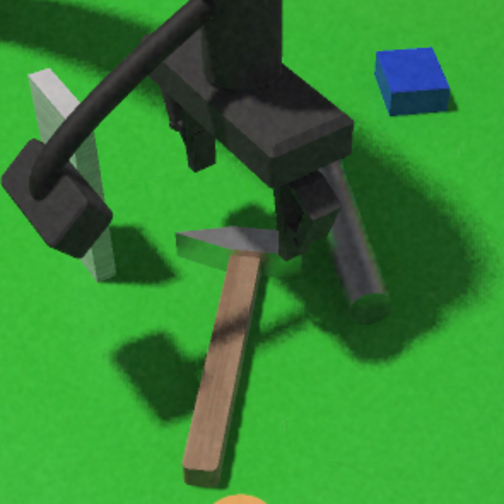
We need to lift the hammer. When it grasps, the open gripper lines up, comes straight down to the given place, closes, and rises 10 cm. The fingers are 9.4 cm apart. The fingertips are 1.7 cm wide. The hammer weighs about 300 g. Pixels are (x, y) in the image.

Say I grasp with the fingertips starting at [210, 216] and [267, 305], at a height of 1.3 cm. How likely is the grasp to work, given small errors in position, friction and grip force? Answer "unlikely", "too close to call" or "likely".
too close to call
